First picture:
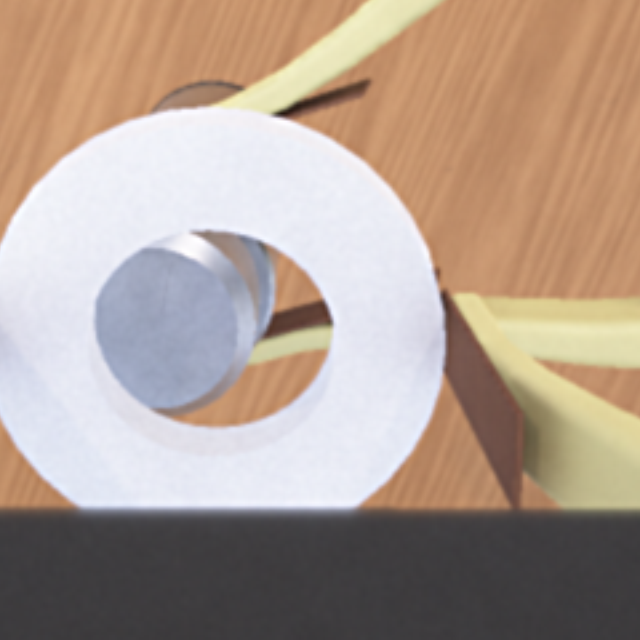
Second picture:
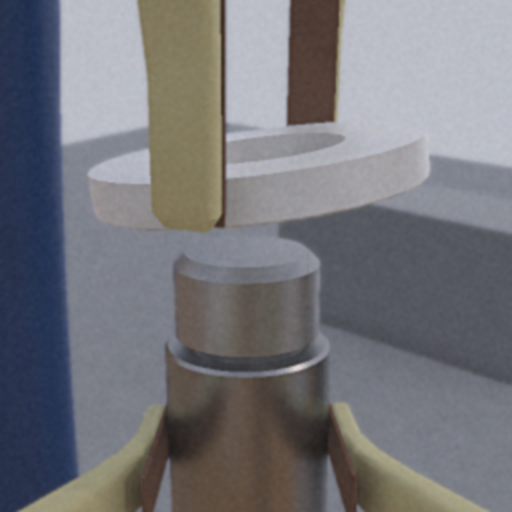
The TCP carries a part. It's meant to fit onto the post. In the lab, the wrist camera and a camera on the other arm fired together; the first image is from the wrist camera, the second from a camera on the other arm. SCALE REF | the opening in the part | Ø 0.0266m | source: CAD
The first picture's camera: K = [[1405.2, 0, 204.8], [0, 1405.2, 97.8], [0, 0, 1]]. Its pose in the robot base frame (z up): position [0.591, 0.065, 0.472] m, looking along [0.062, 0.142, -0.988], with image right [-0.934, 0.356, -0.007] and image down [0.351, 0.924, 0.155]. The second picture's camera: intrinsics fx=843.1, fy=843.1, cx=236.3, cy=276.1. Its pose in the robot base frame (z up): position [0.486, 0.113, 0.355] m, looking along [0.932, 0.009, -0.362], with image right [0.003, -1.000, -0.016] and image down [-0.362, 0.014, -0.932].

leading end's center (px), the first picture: [213, 320]
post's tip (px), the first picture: [153, 328]
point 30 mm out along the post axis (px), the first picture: [118, 432]
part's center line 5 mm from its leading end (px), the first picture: [211, 341]
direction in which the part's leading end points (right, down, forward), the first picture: [0.05, -0.29, 0.96]
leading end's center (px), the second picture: [260, 188]
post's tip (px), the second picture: [246, 250]
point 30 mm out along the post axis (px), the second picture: [243, 62]
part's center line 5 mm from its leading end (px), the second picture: [256, 155]
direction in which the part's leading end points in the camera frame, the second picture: [0.13, 0.95, 0.27]
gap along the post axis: 12.0 mm
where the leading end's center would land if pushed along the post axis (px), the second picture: [260, 266]
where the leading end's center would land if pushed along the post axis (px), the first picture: [221, 286]
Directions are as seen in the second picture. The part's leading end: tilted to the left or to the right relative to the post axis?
right
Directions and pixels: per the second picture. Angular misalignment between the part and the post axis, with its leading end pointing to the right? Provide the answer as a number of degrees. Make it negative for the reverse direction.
6
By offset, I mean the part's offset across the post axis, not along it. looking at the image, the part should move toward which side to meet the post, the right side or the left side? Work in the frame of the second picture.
the left side
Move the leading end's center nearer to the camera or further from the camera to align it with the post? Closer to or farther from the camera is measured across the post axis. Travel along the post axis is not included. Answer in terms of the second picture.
further
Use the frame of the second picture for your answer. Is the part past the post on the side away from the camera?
No
